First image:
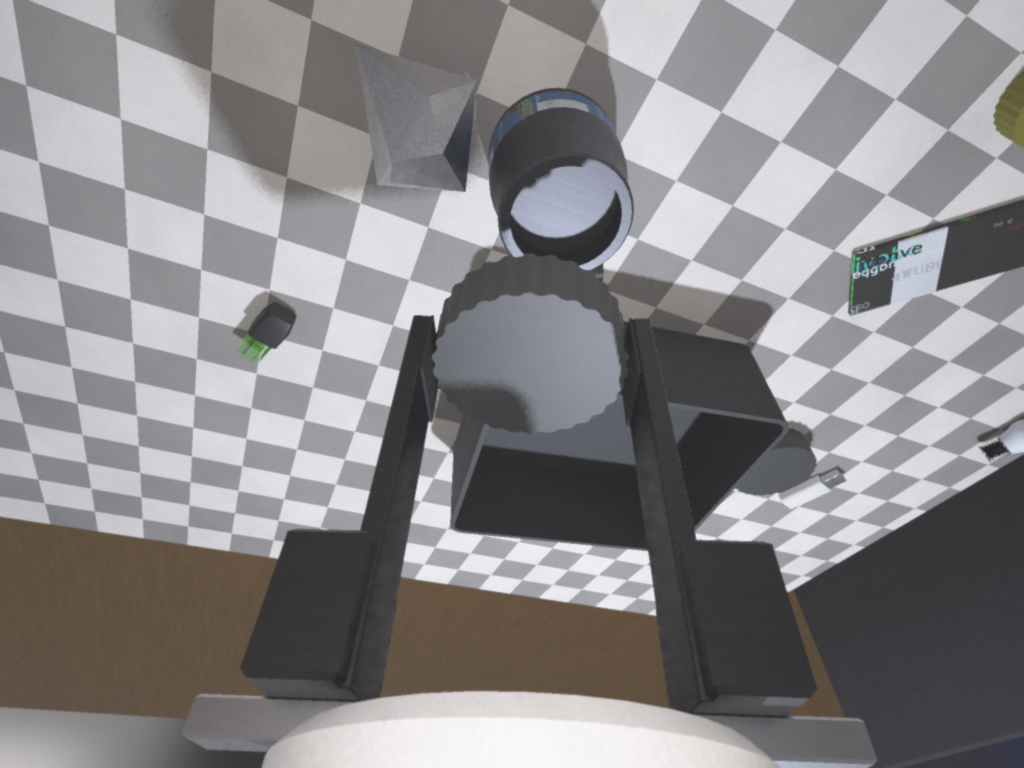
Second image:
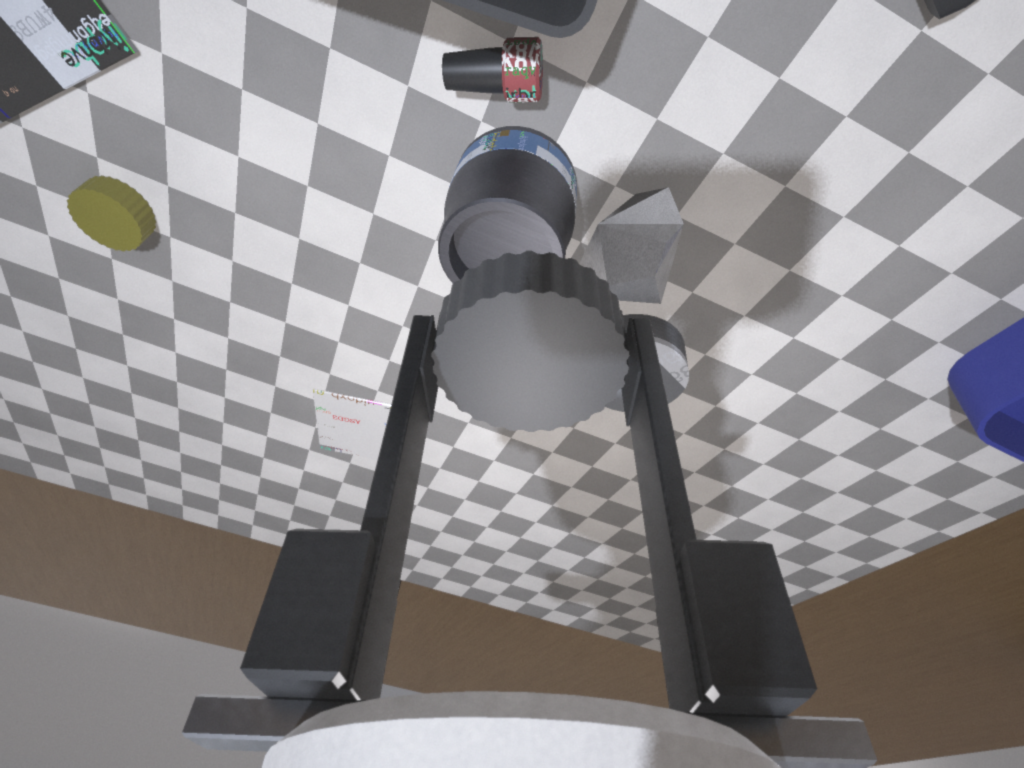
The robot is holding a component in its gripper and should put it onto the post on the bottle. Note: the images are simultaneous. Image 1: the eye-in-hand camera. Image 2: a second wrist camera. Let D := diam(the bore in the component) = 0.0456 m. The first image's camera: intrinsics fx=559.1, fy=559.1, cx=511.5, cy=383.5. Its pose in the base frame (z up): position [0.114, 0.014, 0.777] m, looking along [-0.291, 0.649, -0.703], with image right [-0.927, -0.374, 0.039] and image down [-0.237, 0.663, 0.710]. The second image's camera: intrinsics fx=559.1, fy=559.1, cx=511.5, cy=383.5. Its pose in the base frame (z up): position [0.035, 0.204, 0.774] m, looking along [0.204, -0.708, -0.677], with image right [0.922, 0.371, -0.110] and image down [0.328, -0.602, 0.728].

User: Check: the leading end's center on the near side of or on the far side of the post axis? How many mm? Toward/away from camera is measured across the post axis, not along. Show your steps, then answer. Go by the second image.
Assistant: The second image: leading end at (530, 329), post at (500, 258)
The first image: leading end at (530, 331), post at (565, 221)
Let g be the gap along the axis, d the offset away from the second image's camera, and s the offset to the right in the second image
s ≈ 12.9 mm
In the second image it looks 17.2 mm out along the axis: 0.58 g + 0.82 d - 0.05 s = 17.2
In the first image it looks 26.8 mm out along the axis: 0.5 g - 0.8 d - 0.33 s = 26.8
Solving: g = 45.5 mm, d = -10.4 mm
Final answer: 10.4 mm to the near side
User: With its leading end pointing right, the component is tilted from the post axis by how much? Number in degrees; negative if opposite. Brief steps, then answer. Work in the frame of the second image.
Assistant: Leading end at (530, 329)
10 mm back along its center line: (530, 354)
If it were straight, that would be at (527, 354)
The difference has a component of 2.7 px right
At about 3.74 px/mm, that's 2.7 / 3.74 = 0.7 mm
Its tail end leans asin(0.7 / 10) = 4° that way, so its leading end points left
Final answer: -4
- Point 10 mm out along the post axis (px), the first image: (569, 237)
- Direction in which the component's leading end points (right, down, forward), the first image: [0.04, -0.72, 0.69]
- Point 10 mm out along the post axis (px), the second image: (497, 275)
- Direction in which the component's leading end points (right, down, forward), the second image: [0.04, -0.72, 0.69]
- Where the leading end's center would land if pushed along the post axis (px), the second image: (542, 239)
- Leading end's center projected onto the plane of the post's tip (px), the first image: (522, 244)
